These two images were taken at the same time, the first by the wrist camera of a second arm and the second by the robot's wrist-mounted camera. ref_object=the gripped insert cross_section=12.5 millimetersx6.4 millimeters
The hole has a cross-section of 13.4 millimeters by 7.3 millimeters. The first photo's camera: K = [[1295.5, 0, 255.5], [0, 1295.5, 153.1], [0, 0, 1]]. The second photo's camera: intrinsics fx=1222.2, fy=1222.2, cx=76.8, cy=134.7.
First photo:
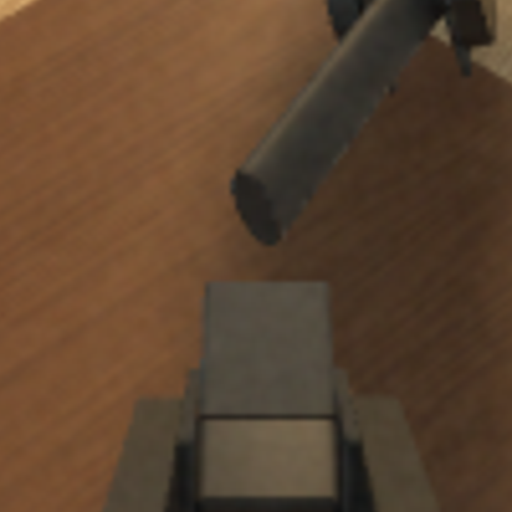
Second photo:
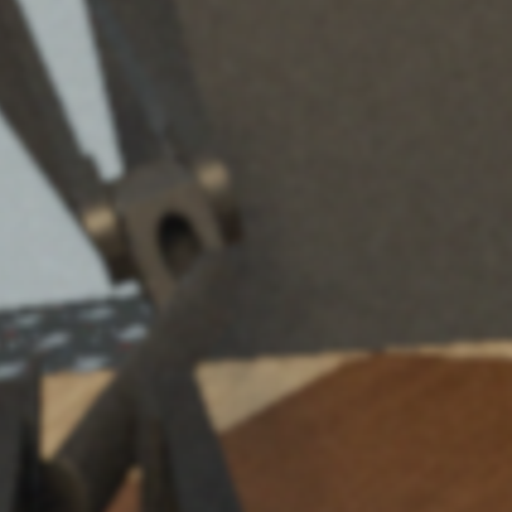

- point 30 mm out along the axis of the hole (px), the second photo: [216, 295]

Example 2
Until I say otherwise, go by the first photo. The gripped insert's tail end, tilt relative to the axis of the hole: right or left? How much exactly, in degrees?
right, 28 deg

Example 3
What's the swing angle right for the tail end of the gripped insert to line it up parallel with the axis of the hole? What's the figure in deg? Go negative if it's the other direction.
-28

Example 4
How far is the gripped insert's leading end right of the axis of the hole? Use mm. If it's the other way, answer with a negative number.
-1

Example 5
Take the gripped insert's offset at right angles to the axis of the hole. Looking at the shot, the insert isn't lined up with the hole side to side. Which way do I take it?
Right
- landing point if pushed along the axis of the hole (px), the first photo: [254, 344]
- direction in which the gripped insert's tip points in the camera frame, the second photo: [0.36, -0.27, 0.89]
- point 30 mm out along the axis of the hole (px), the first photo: [264, 167]

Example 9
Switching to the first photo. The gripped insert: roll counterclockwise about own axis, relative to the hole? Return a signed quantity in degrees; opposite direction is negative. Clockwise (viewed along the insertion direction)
-20

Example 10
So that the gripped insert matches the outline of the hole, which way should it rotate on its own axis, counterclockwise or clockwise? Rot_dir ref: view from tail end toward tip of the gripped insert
counterclockwise
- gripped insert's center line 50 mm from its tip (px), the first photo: [404, 13]
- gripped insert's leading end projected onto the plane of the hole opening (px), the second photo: [190, 251]

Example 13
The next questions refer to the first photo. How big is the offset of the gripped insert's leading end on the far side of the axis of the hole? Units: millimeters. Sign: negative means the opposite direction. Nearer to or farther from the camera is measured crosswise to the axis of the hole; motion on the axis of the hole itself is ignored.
1

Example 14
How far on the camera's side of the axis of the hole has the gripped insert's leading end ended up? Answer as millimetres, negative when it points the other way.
-1
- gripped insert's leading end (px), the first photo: [254, 211]
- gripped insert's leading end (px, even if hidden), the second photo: [217, 285]
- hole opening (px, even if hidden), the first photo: [266, 338]
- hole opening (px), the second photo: [181, 249]

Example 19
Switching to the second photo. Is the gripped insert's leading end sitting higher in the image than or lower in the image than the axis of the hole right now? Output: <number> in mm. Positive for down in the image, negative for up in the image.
0
